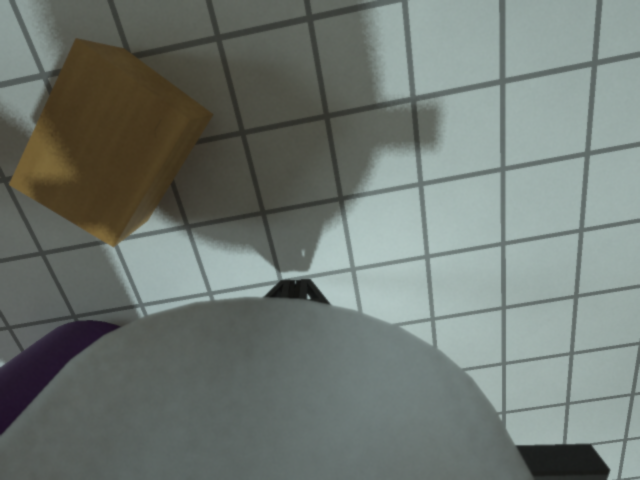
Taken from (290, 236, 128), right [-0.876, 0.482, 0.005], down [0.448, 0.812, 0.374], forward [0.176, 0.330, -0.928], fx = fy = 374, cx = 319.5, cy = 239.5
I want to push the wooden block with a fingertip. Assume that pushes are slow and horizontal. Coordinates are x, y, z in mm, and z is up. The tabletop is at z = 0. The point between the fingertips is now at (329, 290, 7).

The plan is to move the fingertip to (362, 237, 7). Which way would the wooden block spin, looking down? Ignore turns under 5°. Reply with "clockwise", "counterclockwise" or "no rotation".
clockwise
